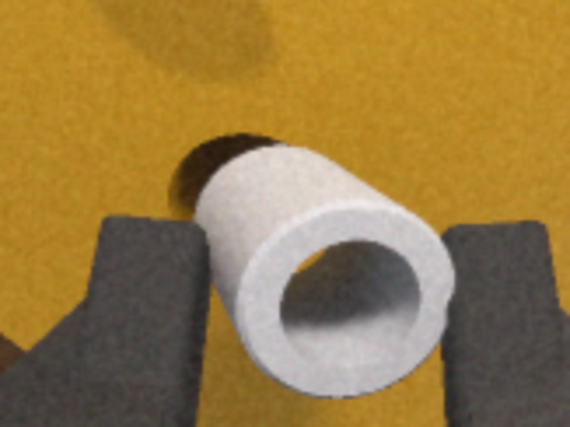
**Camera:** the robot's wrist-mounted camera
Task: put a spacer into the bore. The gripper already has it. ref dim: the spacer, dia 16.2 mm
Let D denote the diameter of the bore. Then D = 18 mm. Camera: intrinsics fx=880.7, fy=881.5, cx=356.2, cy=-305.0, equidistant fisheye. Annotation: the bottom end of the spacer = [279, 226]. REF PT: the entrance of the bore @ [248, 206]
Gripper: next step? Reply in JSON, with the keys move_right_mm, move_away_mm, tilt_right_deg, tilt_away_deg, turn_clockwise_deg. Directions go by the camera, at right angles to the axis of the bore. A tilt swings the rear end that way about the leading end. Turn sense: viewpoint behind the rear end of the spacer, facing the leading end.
{"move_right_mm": -3.5, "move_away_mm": 5.2, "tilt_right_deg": -15, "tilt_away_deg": 15, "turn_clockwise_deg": 0}
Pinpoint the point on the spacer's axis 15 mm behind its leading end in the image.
[322, 274]
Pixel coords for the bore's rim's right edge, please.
[329, 224]
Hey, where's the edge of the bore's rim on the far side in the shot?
[233, 272]
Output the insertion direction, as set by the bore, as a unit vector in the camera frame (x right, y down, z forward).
[0.00, 0.13, 0.99]
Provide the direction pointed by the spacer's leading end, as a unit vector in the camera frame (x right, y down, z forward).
[-0.30, 0.31, 0.90]
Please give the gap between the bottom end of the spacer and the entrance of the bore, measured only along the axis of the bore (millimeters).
12.9 mm
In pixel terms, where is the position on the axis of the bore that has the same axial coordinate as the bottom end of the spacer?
[233, 261]
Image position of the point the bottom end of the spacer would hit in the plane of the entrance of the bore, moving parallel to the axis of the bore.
[289, 174]
